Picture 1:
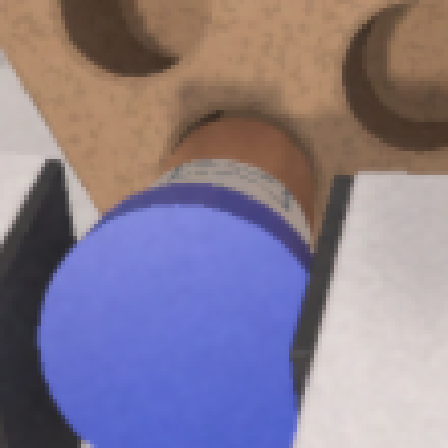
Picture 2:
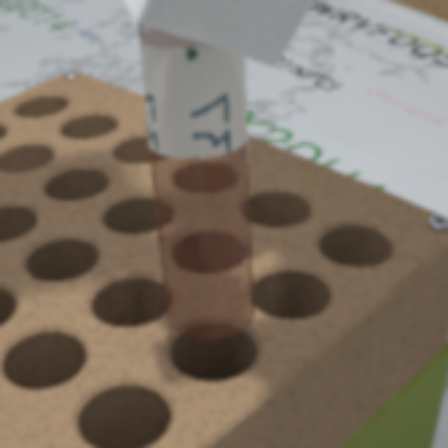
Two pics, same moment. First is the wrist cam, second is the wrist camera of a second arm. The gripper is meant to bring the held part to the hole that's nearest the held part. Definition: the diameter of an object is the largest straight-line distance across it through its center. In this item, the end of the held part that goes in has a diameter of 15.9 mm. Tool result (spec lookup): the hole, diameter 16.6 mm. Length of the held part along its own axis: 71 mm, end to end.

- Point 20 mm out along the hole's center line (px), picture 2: x=209, y=261
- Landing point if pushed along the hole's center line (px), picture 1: x=248, y=183
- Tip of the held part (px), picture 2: x=211, y=318
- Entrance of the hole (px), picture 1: x=239, y=183
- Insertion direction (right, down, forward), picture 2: [0.01, 0.74, 0.68]
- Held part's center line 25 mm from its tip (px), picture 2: x=202, y=195
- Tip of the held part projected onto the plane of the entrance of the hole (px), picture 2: x=212, y=344
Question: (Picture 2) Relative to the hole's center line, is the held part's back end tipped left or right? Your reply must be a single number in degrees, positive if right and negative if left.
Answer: -1
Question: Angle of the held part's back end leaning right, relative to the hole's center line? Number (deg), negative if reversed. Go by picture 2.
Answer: -1
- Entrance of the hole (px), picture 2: x=213, y=347
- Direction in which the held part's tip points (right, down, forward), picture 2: [0.03, 0.80, 0.61]
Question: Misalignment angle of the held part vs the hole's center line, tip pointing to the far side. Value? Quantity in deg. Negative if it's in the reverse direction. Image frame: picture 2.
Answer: -5
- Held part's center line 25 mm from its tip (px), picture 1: x=225, y=230
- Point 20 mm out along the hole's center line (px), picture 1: x=209, y=210
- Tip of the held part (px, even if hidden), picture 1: x=239, y=191
